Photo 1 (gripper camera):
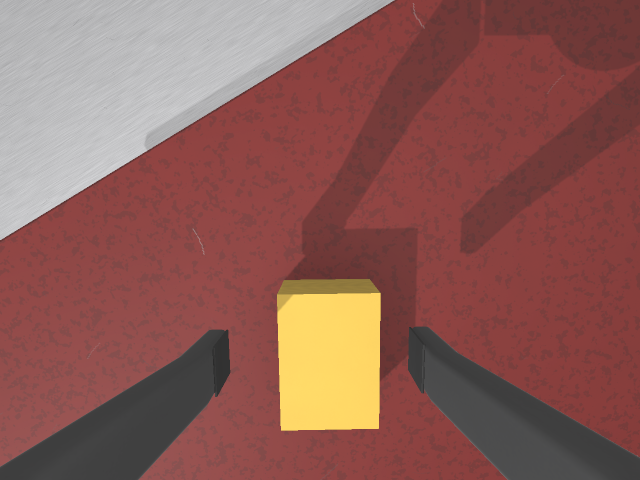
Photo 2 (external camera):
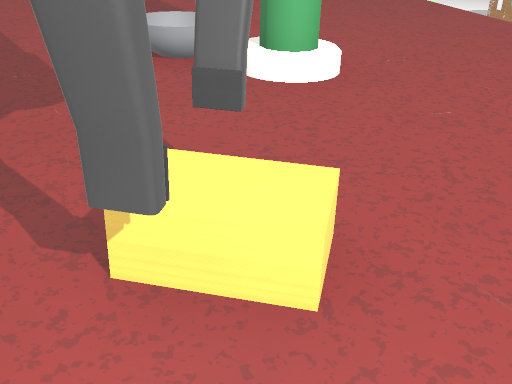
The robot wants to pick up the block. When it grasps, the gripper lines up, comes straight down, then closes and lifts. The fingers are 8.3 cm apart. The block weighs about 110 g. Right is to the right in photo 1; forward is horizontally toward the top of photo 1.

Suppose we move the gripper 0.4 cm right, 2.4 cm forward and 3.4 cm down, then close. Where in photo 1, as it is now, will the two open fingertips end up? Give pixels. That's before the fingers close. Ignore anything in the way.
[254, 281] and [398, 279]

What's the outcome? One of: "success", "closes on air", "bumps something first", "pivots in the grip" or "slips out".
success
